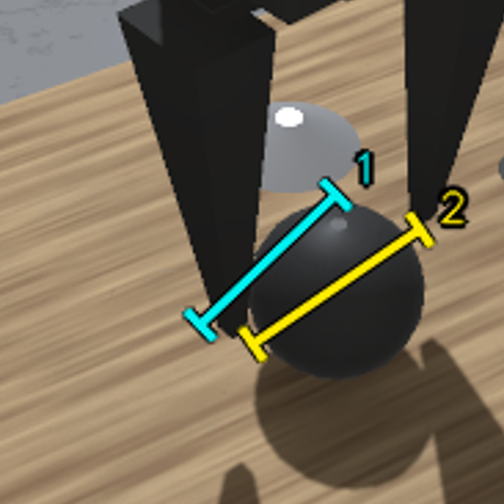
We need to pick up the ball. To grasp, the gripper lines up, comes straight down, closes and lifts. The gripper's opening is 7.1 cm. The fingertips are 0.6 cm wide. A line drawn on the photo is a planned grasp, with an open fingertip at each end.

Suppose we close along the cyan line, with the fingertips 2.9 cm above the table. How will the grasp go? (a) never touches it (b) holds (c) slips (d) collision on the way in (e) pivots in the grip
c
